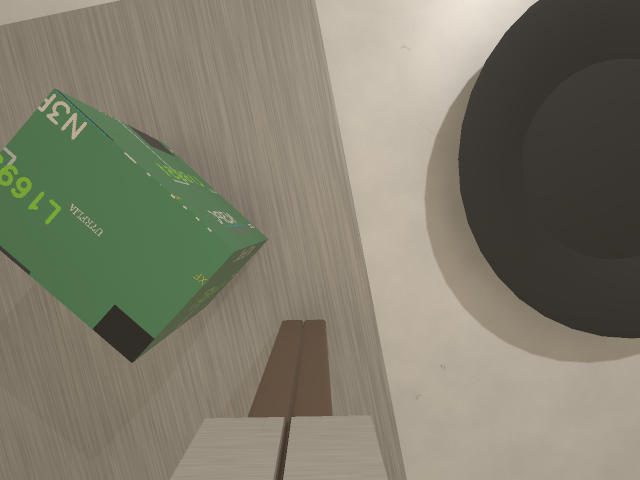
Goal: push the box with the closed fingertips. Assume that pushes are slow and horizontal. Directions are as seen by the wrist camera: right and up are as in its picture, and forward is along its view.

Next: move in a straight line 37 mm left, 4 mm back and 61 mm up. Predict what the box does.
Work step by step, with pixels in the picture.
The push goes from (304, 335) to (241, 236).
In the picture, it goes mostly up.
The center of mass is at (151, 228). Projected to the push's height, it's at (178, 226).
The push's line passes right of the center of mass.
Pushing up, right of the center of mass, turns it counterclockwise.
Answer: It slides, and turns counterclockwise by about 20° (seen from above).
